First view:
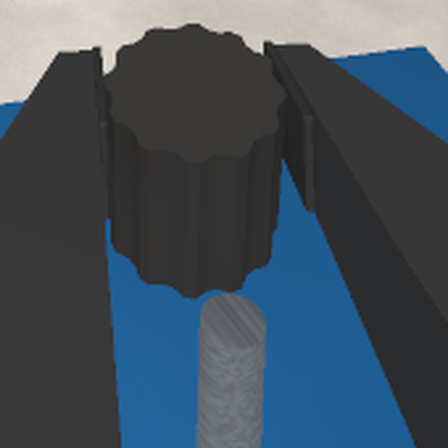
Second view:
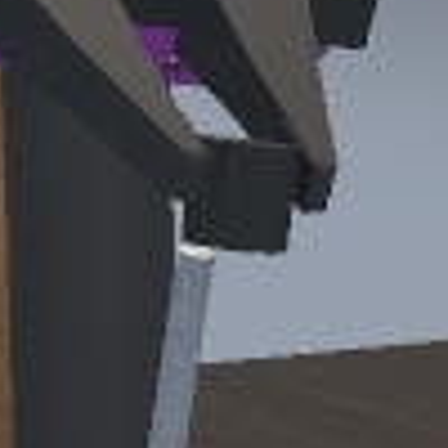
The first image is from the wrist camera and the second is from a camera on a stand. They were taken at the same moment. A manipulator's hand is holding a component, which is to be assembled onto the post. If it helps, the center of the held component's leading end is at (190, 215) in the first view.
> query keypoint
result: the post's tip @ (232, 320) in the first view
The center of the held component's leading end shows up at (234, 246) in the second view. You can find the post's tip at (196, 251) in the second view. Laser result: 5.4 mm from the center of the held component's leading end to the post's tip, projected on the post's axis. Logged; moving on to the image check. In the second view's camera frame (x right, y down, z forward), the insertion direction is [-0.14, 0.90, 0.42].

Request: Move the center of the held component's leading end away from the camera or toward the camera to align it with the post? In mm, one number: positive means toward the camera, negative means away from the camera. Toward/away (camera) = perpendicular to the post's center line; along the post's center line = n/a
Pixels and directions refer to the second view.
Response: -10

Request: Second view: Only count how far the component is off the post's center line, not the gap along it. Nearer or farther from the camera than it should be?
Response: nearer

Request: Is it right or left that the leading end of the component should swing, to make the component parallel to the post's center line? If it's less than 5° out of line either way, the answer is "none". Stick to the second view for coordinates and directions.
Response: none

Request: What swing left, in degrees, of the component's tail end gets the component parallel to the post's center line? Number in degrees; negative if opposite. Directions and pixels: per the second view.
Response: -2

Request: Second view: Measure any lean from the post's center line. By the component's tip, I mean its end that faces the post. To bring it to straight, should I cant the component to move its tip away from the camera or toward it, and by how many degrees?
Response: Tip away from the camera, 11°

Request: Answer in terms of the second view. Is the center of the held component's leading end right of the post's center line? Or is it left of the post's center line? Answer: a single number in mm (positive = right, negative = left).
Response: 8

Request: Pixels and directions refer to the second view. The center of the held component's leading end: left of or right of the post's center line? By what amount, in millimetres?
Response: right, 8 mm
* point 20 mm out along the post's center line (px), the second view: (209, 167)
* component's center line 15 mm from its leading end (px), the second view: (241, 180)
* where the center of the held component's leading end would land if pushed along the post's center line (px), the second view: (230, 269)
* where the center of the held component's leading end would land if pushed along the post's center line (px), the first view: (189, 248)

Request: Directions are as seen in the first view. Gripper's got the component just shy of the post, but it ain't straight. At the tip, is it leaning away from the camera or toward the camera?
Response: Away

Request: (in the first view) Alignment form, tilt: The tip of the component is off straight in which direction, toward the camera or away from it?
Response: The tip is off straight by 11° away from the camera.
